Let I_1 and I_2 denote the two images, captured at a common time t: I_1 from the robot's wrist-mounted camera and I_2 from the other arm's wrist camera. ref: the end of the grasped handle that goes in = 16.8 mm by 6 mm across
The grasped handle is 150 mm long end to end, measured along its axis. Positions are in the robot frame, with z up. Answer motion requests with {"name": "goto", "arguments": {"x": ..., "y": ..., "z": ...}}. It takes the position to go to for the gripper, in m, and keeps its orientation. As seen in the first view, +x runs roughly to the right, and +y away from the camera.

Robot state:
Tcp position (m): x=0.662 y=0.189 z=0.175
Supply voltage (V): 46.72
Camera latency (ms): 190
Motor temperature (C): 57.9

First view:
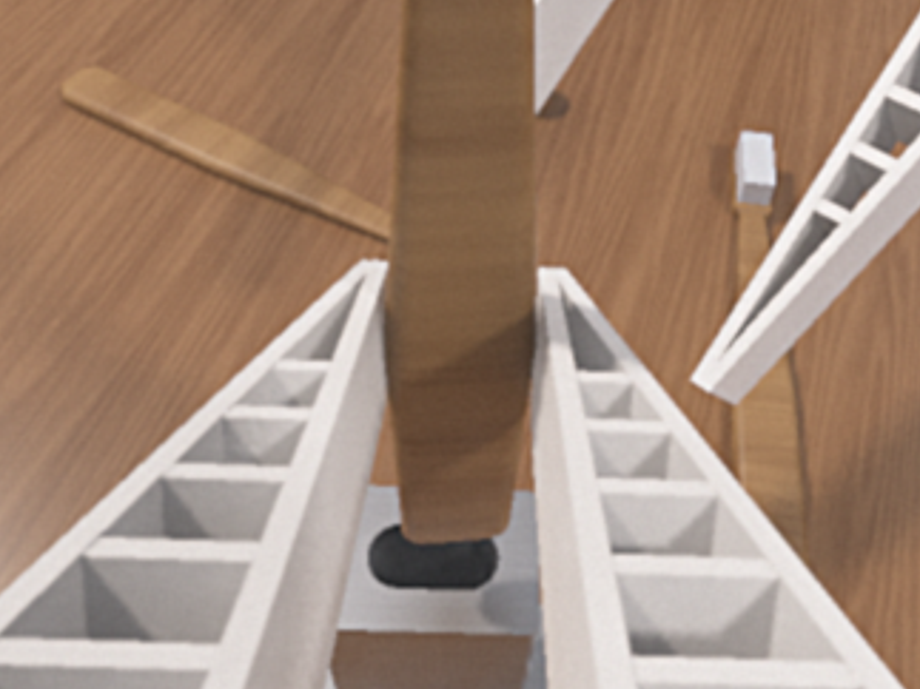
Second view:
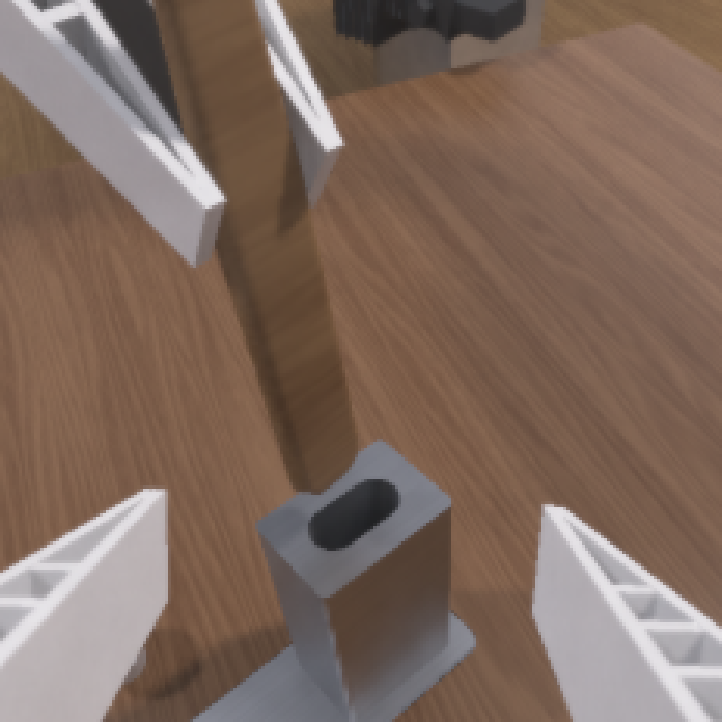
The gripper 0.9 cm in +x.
{"name": "goto", "arguments": {"x": 0.671, "y": 0.189, "z": 0.175}}
